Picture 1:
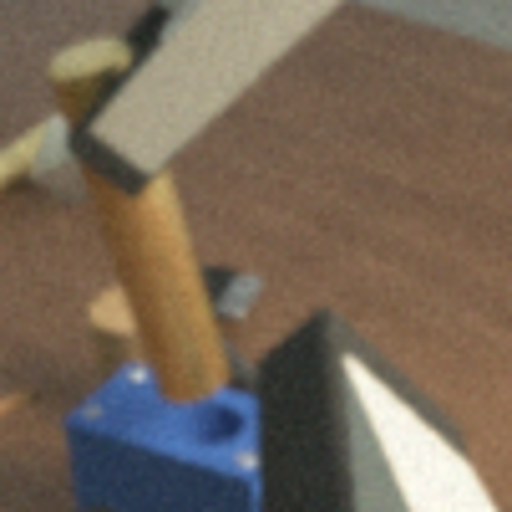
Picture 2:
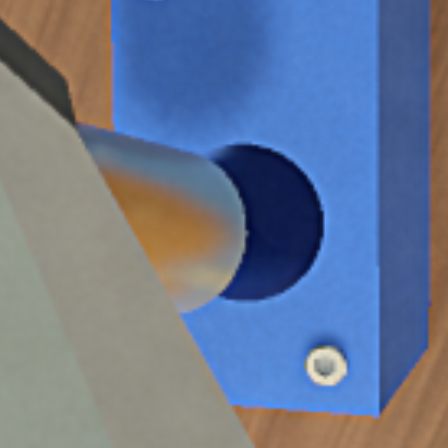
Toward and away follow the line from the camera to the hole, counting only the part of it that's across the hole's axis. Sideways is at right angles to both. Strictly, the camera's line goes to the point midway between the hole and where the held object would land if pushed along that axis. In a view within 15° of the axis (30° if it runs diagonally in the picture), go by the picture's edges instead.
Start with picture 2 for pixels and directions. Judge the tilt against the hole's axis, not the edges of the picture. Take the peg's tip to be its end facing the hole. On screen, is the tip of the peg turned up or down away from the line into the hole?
down
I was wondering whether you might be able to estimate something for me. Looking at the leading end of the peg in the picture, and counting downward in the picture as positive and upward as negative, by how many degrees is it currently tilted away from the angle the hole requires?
+11.8°
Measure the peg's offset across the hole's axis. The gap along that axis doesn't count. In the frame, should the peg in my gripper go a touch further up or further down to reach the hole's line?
down
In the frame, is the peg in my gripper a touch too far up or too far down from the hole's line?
up
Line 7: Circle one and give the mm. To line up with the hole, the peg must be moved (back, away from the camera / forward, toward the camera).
Forward, toward the camera, 3.9 mm
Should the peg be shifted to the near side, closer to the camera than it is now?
Yes
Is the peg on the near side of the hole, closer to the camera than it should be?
No
